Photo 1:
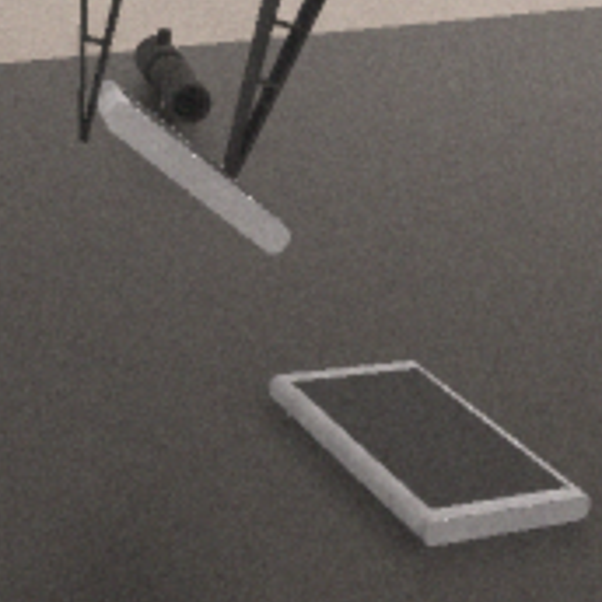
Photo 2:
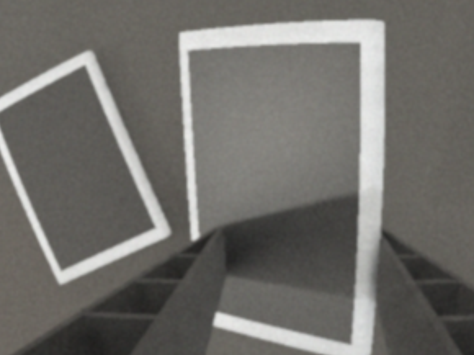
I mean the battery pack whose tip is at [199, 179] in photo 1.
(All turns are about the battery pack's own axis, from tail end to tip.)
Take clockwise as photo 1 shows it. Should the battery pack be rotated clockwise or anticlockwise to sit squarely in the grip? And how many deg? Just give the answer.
24° anticlockwise
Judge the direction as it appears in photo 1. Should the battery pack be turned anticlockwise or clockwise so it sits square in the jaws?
anticlockwise
